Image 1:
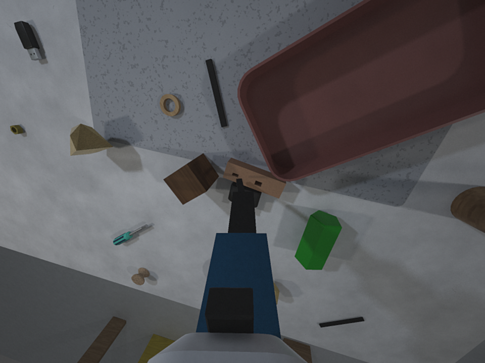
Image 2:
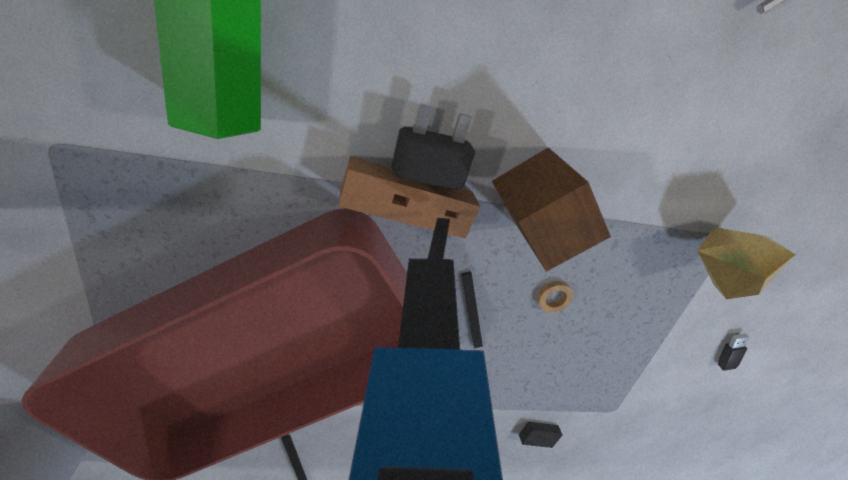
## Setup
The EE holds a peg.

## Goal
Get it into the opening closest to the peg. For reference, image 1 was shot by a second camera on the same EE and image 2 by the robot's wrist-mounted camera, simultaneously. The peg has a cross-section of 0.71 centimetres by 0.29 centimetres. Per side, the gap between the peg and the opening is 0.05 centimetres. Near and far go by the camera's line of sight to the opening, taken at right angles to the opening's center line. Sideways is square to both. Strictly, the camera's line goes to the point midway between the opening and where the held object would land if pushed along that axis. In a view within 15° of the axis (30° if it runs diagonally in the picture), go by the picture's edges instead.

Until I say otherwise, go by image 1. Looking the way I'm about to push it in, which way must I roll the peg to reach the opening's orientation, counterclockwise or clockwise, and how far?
Clockwise, 19°.
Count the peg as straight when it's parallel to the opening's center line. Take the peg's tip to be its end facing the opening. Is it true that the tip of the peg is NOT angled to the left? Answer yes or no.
no
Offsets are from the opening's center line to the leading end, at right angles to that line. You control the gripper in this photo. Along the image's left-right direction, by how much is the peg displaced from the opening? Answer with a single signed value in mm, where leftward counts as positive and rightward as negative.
-7 mm
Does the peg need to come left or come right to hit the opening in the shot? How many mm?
Left, 7 mm
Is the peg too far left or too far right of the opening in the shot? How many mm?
Right, 7 mm
